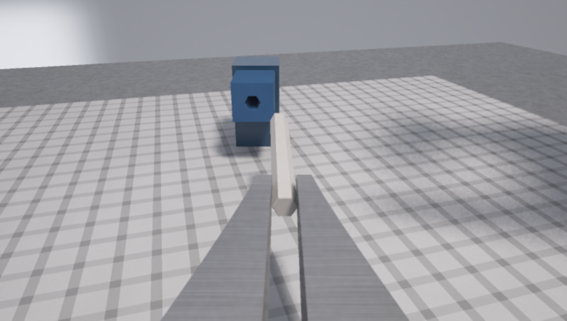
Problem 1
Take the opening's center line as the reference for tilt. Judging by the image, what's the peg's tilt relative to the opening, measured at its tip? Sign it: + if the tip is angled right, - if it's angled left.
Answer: -2°
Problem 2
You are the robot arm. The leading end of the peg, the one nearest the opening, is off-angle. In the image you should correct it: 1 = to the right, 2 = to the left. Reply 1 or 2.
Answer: 1
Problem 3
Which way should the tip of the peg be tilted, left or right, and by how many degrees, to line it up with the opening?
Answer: Right, 2 degrees
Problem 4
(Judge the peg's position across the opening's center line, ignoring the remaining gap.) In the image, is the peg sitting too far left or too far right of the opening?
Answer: Right
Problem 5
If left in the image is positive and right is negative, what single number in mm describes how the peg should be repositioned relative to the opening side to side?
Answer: +14.1 mm
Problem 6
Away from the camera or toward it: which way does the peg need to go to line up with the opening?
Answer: away
